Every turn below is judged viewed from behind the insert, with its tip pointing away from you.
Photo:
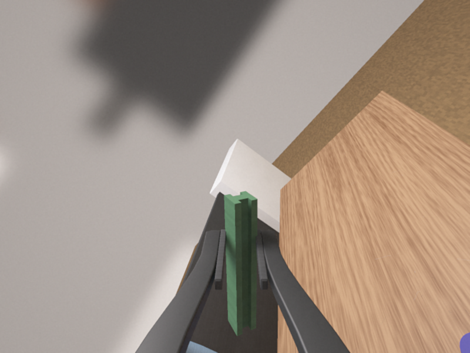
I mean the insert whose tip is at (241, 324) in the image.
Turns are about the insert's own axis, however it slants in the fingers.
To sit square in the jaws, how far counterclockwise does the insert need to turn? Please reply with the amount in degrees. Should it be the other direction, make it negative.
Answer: -27
